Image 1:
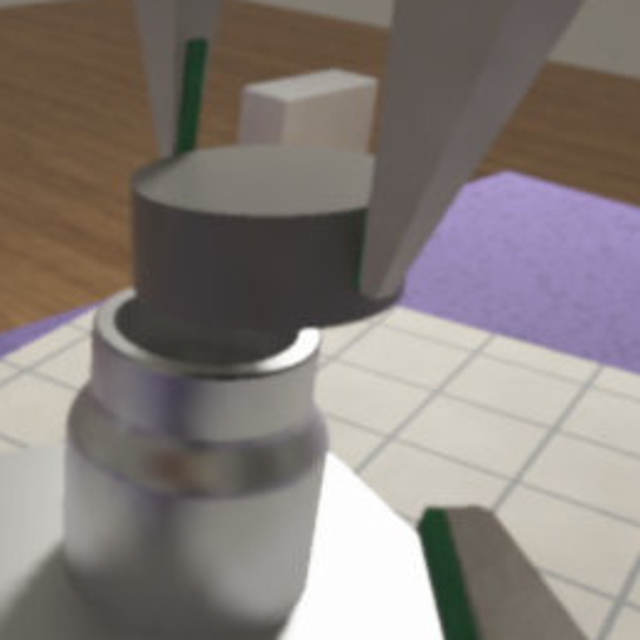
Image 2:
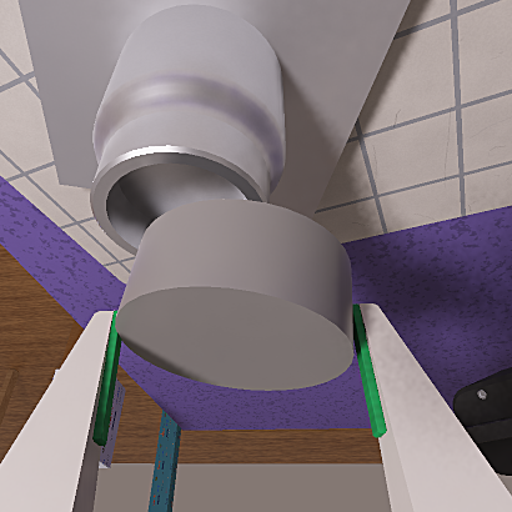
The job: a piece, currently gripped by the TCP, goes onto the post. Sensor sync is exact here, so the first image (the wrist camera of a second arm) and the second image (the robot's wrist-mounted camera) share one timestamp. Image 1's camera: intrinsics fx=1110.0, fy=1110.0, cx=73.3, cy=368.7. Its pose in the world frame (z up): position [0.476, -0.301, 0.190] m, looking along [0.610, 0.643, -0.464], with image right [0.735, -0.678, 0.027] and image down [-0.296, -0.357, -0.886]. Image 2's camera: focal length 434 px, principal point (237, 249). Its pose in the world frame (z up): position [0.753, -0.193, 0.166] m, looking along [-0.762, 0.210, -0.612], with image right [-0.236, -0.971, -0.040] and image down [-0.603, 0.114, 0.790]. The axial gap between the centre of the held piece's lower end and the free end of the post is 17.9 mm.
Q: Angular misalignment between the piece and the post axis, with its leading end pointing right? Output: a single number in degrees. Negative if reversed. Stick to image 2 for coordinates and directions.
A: +5
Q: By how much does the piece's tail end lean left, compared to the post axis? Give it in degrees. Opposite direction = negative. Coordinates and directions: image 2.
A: +5
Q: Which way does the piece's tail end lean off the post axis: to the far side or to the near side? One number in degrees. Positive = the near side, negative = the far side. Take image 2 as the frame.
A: -2
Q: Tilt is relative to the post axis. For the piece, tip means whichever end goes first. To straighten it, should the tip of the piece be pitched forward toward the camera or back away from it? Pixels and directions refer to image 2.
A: The tip should be pitched back away from the camera.
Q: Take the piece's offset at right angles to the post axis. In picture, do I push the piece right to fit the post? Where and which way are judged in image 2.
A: No
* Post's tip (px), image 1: (206, 323)
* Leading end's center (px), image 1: (265, 283)
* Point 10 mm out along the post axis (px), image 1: (209, 284)
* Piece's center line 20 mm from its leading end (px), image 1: (268, 192)
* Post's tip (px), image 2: (180, 219)
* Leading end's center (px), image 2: (243, 270)
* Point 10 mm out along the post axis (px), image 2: (176, 245)
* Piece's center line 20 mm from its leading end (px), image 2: (233, 336)
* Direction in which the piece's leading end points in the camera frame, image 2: [0.13, -0.80, 0.58]
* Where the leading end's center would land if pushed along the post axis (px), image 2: (245, 221)
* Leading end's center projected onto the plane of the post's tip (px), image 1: (257, 357)
